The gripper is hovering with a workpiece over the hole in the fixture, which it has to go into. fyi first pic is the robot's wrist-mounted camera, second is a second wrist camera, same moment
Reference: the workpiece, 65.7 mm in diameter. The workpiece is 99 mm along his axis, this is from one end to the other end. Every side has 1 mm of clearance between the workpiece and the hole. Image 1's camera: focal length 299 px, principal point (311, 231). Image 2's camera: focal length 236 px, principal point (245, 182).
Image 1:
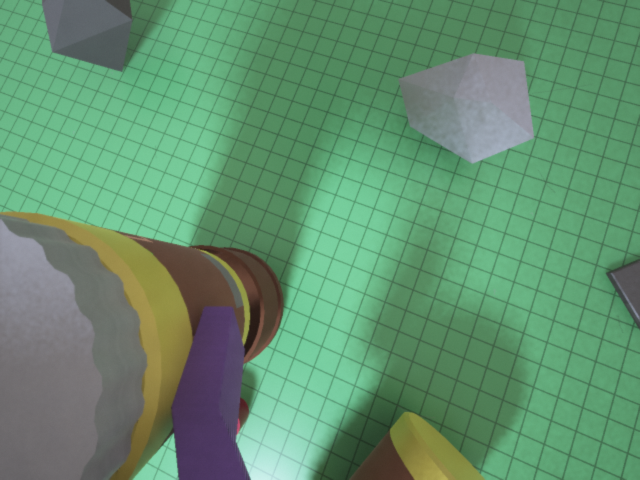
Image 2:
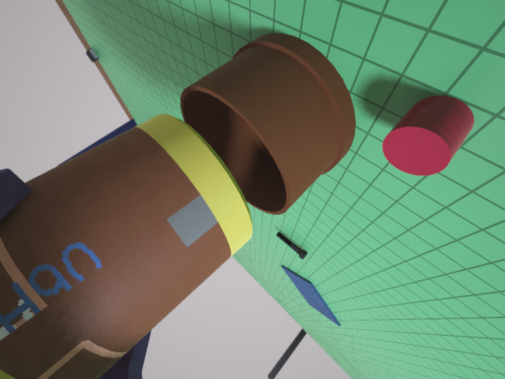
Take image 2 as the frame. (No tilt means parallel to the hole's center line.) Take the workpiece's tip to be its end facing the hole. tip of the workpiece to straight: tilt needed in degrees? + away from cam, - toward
-3°
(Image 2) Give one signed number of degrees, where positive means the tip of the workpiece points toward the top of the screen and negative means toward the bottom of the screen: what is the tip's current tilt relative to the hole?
-4
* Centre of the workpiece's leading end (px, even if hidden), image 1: (181, 317)
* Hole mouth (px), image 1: (197, 312)
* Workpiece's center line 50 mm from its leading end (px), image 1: (110, 340)
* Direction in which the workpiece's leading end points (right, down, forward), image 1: [0.00, 0.14, 0.99]
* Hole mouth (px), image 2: (230, 158)
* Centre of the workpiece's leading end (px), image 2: (204, 180)
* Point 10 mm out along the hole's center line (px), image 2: (214, 171)
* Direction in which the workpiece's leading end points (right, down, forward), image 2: [0.72, -0.56, 0.40]
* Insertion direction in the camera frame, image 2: [0.70, -0.63, 0.34]
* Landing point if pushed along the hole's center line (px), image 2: (230, 158)
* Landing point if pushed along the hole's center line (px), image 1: (197, 313)
